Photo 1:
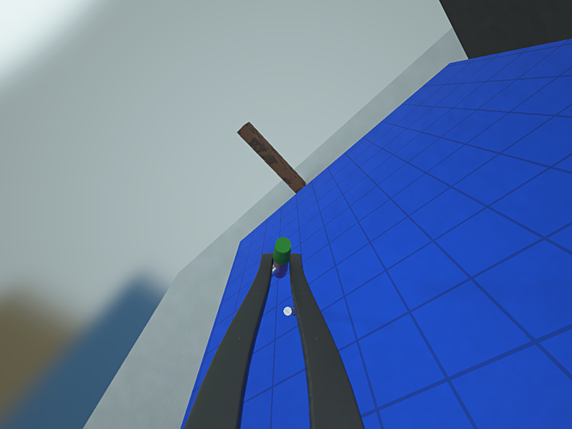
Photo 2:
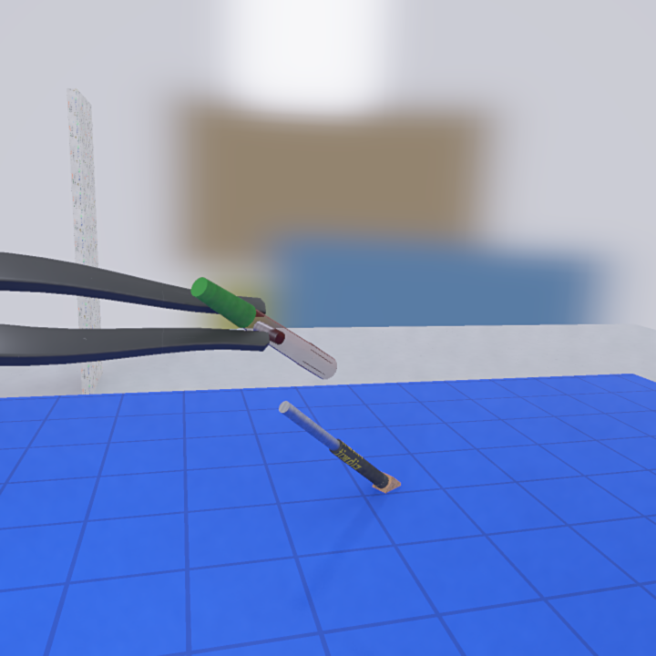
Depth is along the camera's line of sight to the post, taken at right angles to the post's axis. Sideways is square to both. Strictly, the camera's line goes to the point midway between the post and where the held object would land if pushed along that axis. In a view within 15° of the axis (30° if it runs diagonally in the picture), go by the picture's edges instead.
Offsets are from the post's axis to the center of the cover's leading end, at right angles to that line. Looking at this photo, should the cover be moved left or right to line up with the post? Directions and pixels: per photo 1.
It should be moved right.
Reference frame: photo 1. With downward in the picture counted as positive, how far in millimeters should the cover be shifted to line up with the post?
+30.7 mm
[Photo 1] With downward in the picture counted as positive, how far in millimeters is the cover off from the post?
-30.7 mm
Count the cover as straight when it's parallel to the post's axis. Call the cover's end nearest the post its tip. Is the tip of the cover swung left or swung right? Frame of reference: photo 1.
It's swung left.
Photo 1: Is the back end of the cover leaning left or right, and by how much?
Right, 10.7°
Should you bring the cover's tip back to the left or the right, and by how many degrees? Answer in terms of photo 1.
The right, 10.7°
